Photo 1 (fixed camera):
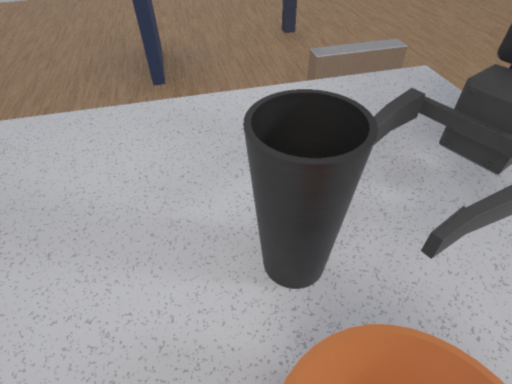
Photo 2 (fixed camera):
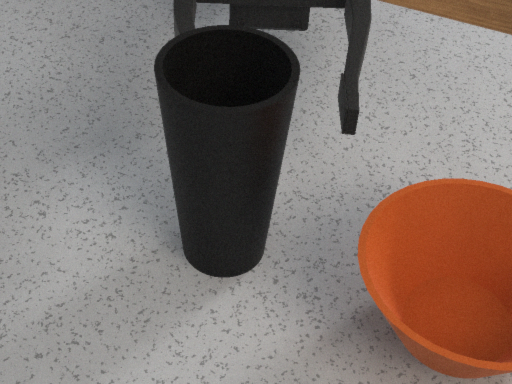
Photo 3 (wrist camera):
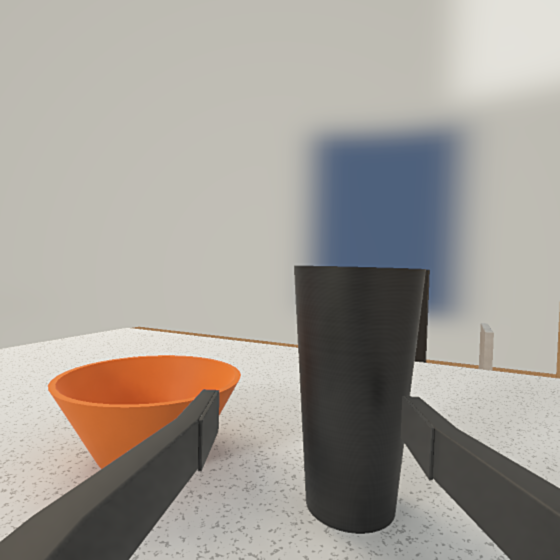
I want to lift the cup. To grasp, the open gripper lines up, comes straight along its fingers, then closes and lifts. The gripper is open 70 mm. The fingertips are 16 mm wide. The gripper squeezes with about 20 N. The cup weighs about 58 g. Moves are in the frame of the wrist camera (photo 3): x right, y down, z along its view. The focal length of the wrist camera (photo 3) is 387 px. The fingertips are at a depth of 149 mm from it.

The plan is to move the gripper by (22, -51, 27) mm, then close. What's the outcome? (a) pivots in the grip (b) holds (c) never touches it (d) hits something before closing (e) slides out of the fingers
b

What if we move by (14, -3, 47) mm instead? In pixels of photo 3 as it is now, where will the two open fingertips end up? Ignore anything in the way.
(261, 373) and (399, 377)

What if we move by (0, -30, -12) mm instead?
(214, 337) and (411, 343)

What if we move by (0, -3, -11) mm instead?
(214, 413) and (411, 420)

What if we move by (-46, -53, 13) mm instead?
(115, 274) and (281, 278)

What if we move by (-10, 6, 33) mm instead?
(208, 399) and (357, 405)

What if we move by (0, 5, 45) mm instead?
(233, 390) and (373, 395)

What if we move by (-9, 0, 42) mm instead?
(213, 381) and (355, 386)

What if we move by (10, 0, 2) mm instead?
(246, 409) and (426, 415)
